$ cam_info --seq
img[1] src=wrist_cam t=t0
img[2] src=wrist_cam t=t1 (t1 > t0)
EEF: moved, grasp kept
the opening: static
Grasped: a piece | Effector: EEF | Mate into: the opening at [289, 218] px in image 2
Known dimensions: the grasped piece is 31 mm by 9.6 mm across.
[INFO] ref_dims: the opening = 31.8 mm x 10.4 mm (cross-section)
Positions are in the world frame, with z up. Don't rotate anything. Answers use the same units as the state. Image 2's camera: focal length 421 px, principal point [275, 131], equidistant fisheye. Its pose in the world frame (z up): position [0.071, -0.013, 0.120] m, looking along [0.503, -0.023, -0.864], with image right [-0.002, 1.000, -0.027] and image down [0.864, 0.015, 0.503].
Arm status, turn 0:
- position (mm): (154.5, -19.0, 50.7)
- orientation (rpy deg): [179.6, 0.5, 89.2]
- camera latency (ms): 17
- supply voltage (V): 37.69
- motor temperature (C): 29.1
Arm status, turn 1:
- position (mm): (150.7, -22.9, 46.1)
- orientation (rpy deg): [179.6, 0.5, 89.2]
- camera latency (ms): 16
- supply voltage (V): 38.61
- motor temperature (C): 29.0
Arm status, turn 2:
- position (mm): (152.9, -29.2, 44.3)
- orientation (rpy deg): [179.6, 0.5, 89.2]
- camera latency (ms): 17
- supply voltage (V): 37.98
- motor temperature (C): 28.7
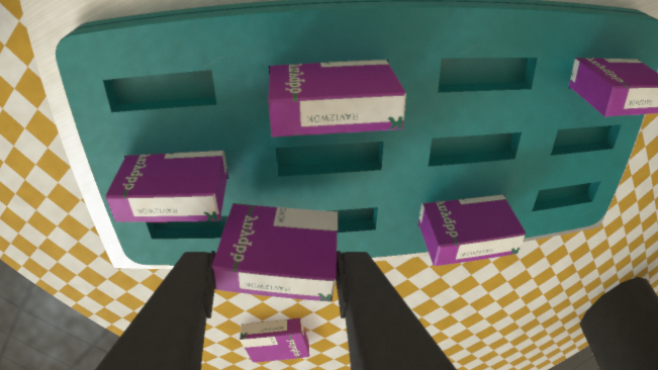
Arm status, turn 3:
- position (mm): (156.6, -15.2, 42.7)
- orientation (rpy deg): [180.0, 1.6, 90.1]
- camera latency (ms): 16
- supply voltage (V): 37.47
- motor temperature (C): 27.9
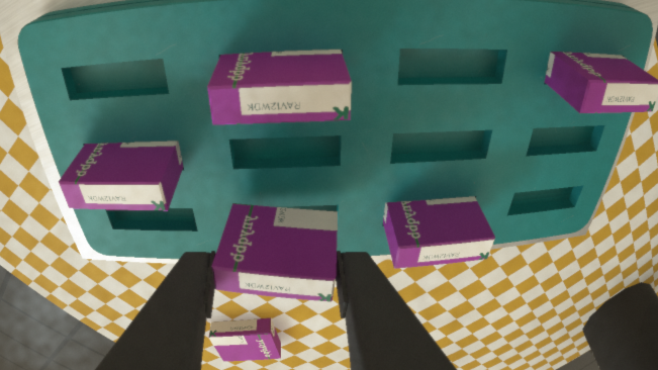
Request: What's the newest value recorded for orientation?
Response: [180.0, 1.6, 90.1]

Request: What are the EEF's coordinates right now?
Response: (156.6, -15.2, 42.7)

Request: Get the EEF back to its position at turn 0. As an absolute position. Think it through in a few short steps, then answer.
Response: Now at (156.6, -15.2, 42.7)
Move by (-2.1, -3.8, 8.0)
x: 156.6 - 2.1 = 154.5
y: -15.2 - 3.8 = -19.0
z: 42.7 + 8.0 = 50.7
So: (154.5, -19.0, 50.7)
